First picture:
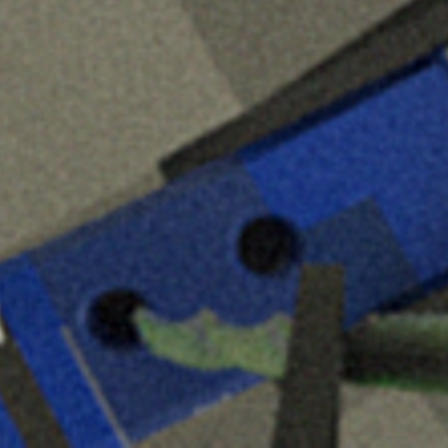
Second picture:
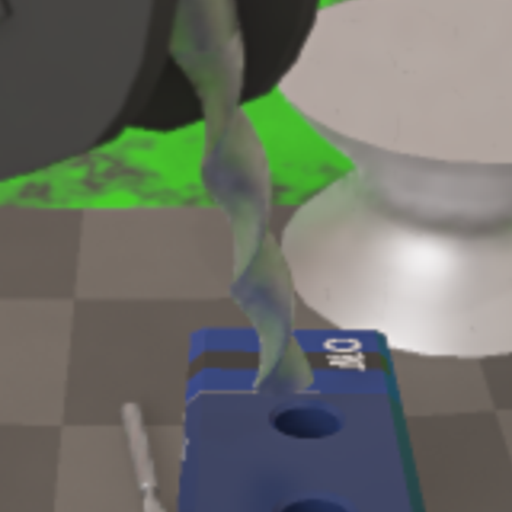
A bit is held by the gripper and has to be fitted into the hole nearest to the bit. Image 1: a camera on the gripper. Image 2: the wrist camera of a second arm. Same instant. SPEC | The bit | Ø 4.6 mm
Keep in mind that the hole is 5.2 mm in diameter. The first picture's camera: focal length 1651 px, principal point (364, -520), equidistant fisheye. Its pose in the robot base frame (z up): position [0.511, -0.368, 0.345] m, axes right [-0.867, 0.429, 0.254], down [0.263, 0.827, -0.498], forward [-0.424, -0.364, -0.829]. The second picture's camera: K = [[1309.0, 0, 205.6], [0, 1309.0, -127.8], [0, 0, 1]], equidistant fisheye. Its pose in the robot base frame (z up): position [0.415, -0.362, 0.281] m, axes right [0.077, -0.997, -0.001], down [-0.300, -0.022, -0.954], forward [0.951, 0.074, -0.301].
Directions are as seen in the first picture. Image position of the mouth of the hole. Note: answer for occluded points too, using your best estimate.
(117, 319)
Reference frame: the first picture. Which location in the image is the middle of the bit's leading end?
(153, 333)
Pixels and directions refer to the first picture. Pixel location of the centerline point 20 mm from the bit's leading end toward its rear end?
(275, 344)
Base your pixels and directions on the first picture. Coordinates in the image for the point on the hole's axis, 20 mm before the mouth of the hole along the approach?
(103, 331)
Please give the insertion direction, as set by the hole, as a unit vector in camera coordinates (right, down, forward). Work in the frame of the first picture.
[-0.10, 0.45, 0.89]
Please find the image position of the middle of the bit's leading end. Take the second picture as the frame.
(284, 384)
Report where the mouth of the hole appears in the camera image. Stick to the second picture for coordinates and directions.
(307, 418)
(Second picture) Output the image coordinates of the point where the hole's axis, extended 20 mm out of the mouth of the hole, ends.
(318, 188)
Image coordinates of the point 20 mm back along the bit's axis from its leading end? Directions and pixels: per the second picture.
(242, 205)
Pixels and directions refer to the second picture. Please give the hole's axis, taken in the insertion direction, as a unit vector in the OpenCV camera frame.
[-0.02, 0.99, 0.13]
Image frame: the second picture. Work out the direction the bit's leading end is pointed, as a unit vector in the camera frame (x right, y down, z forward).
[0.18, 0.85, 0.49]
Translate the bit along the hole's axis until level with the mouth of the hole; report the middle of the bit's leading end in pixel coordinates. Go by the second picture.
(281, 432)
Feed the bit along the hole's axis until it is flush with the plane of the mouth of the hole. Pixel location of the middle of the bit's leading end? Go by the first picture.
(154, 330)
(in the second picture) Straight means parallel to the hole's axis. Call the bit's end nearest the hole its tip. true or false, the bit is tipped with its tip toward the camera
false
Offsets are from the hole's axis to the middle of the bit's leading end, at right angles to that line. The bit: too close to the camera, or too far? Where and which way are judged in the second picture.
Too close
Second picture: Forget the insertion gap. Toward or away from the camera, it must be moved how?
Away from the camera
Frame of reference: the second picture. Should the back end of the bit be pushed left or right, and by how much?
Right, 9.2°
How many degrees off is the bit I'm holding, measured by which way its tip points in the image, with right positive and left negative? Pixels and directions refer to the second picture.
9.2°
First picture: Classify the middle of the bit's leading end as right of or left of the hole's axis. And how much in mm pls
2.9 mm right
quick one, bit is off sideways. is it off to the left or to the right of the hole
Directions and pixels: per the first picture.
to the right
